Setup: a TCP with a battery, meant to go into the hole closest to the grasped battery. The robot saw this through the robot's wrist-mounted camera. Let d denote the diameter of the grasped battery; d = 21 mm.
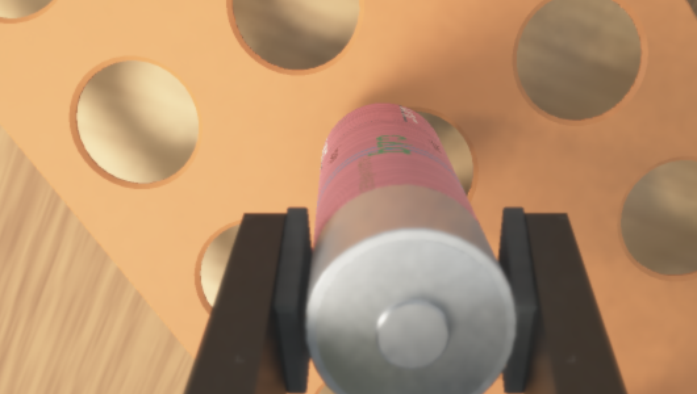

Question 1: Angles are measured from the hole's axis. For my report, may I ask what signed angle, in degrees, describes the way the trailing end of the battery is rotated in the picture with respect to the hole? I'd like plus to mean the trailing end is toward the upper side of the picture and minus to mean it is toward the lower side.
-4°
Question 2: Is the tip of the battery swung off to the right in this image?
No.
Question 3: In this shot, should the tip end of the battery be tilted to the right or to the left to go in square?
It should be tilted to the right.
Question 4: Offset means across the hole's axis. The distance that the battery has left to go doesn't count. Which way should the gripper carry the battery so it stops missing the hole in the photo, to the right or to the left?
It should carry it to the right.
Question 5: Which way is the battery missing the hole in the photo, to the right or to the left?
It's missing it to the left.
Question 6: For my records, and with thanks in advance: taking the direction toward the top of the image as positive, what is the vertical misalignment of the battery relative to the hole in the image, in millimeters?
+2.7 mm
